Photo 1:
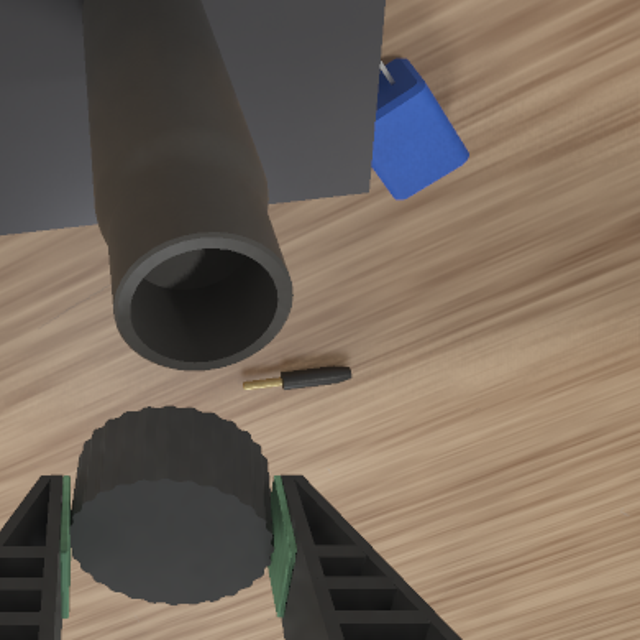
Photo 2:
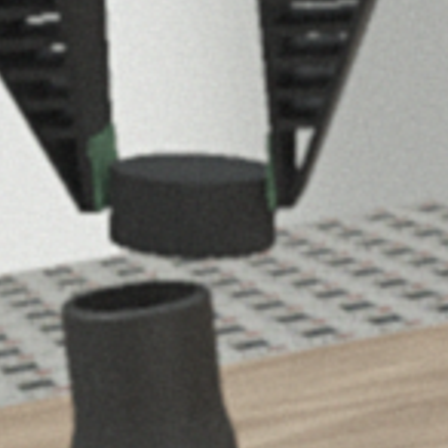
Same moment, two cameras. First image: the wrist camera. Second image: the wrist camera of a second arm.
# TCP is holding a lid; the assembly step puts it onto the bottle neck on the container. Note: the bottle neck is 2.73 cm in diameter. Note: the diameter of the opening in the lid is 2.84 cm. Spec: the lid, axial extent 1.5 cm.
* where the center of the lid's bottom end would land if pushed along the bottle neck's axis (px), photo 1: (171, 460)

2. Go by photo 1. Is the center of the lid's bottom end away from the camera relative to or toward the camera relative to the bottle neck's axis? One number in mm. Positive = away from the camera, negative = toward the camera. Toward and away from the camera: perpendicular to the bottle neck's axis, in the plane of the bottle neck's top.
33

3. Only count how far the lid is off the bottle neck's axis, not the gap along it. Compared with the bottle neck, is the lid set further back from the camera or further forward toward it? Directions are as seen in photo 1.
Further back
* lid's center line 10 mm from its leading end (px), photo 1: (170, 521)
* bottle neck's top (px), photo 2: (135, 296)
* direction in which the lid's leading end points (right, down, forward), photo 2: [-0.03, 0.96, 0.27]
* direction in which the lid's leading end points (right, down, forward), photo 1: [0.09, -0.59, 0.80]
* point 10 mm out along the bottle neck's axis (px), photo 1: (213, 354)

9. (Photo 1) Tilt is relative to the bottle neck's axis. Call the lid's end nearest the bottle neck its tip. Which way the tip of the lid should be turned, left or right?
It should be turned to the left.

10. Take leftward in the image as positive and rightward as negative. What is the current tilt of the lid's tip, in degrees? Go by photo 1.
-8°
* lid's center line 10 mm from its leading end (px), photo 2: (193, 190)
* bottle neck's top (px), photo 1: (203, 308)

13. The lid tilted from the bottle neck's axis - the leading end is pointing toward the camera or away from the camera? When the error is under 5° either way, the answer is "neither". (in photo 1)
neither
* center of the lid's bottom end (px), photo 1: (172, 472)
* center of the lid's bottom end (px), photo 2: (191, 241)

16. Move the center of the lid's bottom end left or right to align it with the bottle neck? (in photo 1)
right

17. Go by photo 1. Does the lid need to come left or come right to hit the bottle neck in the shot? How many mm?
Right, 9 mm
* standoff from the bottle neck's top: 2 mm
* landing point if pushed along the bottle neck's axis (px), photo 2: (193, 253)
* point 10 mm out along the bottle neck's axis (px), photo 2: (128, 241)

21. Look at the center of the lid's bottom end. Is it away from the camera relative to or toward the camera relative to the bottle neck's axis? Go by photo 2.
away

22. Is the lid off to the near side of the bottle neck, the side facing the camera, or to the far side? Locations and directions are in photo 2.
far
